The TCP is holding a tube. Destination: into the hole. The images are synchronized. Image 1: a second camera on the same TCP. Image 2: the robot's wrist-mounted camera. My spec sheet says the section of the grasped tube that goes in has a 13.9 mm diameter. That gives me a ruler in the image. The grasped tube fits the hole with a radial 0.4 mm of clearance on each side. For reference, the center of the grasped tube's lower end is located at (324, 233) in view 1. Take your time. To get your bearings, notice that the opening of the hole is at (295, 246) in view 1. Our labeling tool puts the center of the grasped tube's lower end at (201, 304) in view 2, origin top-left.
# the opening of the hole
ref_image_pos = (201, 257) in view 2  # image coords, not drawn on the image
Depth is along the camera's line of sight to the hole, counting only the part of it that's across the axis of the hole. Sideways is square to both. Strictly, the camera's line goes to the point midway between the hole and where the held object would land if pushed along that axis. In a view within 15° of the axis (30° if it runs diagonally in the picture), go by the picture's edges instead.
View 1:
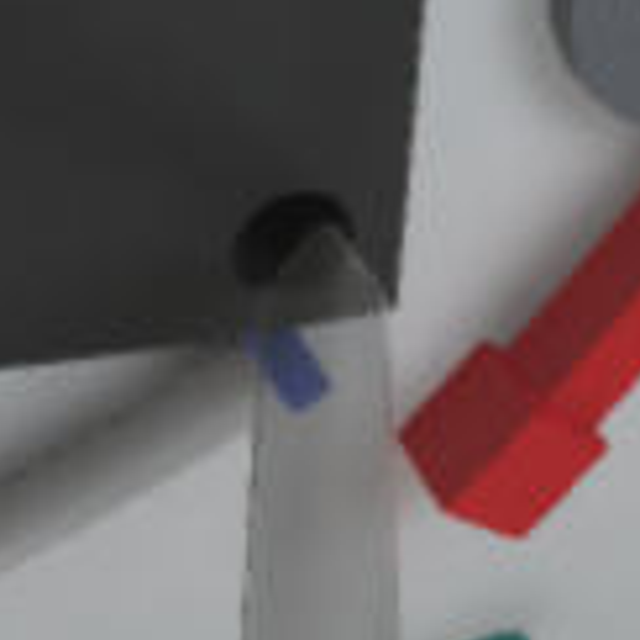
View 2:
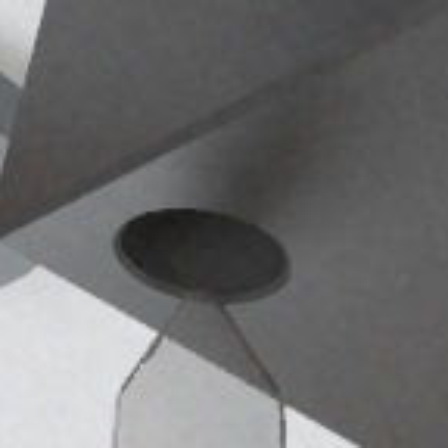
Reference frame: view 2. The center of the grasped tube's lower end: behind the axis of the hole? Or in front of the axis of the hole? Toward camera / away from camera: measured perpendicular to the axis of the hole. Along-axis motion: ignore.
behind

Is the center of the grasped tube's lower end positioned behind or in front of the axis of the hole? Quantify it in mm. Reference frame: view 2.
3.9 mm behind
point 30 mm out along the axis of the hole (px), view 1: (391, 405)
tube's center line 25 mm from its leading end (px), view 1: (323, 393)

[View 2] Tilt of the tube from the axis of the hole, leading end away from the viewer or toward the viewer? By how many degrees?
20° away

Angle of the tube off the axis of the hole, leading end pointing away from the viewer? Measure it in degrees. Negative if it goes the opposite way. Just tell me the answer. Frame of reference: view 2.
+20
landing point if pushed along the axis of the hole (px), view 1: (318, 223)

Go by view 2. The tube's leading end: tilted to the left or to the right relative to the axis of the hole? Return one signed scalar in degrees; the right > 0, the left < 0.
-6

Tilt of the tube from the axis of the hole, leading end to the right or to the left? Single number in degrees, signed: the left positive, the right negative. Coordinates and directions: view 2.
+6
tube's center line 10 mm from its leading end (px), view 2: (199, 391)
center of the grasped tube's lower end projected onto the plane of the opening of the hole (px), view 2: (204, 280)
